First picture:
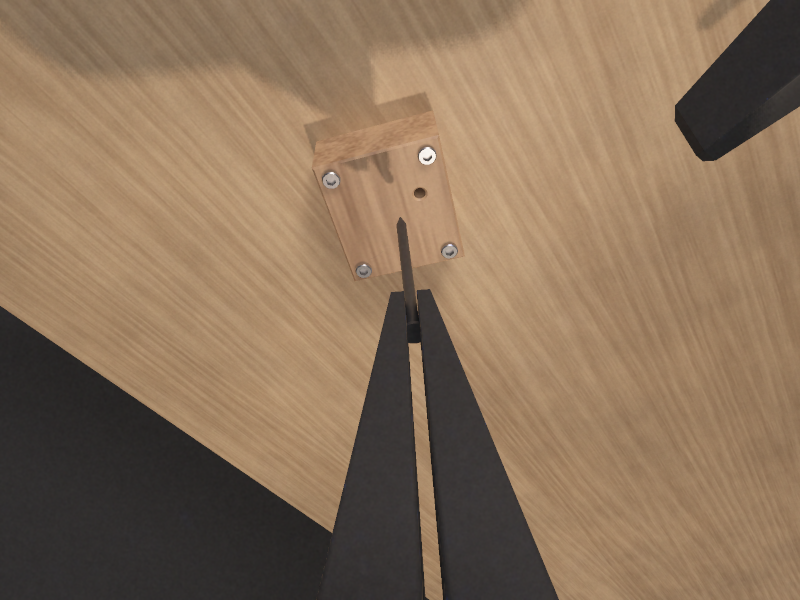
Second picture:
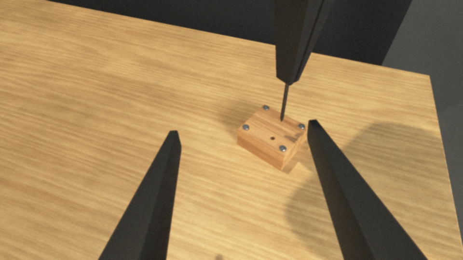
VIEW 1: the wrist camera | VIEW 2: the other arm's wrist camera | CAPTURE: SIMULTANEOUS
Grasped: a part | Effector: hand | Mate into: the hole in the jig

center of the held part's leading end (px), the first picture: [400, 217]
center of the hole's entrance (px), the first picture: [419, 194]
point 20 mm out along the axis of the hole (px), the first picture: [424, 222]
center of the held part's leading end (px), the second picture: [281, 121]
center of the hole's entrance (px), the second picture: [272, 137]
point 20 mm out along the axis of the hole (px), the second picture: [275, 122]
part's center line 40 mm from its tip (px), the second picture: [286, 86]
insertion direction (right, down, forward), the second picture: [-0.02, 0.68, 0.74]
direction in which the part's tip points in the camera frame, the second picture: [0.01, 0.68, 0.73]
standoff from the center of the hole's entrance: 17 mm
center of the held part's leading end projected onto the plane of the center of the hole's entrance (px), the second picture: [278, 134]
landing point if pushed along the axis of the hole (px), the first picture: [398, 194]
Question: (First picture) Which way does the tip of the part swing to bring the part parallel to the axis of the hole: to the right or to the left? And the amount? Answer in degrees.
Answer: right, 1°
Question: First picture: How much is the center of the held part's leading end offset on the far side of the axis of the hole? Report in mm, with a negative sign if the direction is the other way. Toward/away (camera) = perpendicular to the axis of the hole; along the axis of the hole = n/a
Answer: -1
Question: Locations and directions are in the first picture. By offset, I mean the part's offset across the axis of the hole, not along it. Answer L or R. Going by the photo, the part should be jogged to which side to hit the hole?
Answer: R
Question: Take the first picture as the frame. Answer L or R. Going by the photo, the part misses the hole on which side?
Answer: L
